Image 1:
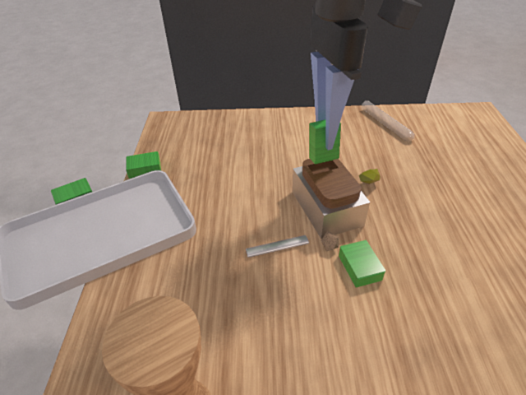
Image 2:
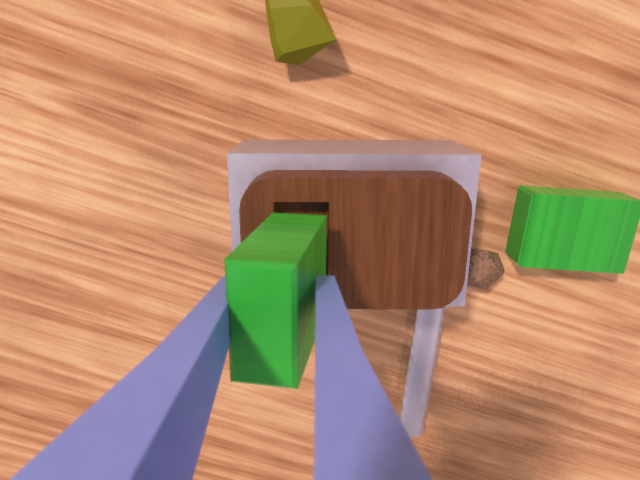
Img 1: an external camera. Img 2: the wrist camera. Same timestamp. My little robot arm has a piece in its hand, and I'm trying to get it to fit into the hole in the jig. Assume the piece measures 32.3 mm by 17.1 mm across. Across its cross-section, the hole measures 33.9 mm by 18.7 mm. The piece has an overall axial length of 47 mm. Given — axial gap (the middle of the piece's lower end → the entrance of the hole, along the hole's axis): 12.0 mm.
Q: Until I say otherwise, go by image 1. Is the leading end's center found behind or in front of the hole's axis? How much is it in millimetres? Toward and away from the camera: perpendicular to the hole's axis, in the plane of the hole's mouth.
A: behind, 0.1 mm

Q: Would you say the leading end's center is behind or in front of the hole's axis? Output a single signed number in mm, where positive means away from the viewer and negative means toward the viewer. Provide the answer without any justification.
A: 0.1

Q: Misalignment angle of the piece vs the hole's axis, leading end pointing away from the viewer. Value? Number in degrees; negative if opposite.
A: -9

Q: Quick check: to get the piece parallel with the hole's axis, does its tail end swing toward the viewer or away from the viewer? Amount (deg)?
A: toward, 9°

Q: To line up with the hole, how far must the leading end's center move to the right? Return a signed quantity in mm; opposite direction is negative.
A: -0.2

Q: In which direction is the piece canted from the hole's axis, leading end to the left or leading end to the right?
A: right

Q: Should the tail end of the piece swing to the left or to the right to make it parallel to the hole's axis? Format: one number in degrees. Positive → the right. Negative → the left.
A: 4
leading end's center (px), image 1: (324, 158)
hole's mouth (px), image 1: (323, 166)
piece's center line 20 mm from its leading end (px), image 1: (324, 143)
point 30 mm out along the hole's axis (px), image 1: (325, 146)
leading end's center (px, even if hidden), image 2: (300, 261)
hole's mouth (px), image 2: (301, 249)
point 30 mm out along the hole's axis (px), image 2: (298, 284)
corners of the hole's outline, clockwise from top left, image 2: (273, 201), (329, 202), (327, 294), (275, 294)
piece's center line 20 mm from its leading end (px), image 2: (286, 284)
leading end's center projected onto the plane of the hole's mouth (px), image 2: (301, 249)
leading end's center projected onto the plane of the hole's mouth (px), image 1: (323, 166)
